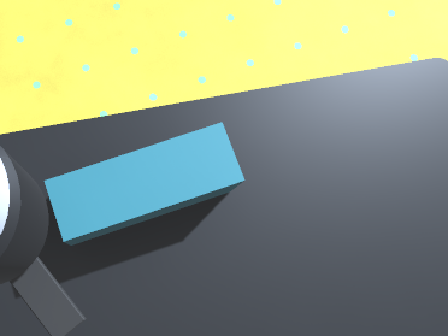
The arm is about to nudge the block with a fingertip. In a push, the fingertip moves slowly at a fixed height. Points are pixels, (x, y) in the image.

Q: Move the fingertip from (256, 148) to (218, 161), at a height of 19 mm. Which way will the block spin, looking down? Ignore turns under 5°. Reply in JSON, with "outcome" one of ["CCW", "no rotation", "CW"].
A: {"outcome": "no rotation"}
